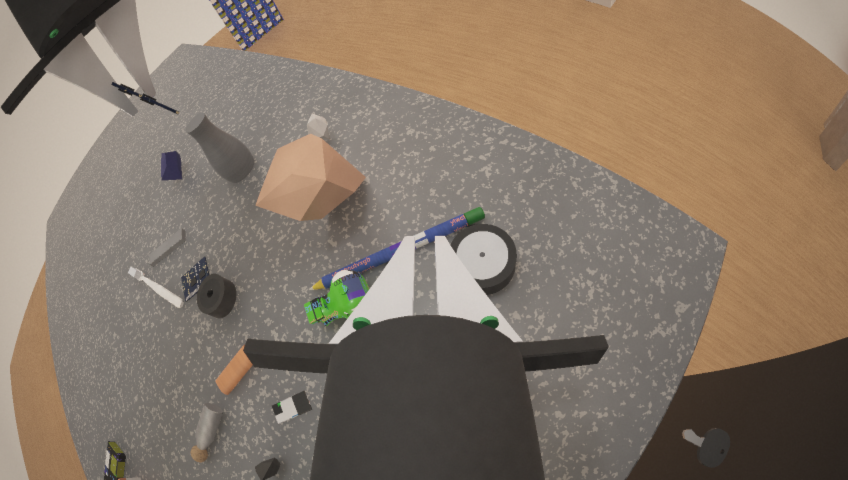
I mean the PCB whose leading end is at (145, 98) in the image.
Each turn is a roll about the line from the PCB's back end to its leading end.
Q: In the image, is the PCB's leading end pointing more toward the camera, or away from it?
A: toward
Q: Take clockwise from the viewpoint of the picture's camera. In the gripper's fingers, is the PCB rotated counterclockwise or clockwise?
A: counterclockwise
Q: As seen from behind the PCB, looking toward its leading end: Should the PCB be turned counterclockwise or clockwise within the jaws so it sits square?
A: counterclockwise
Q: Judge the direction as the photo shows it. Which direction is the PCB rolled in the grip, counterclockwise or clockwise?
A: counterclockwise
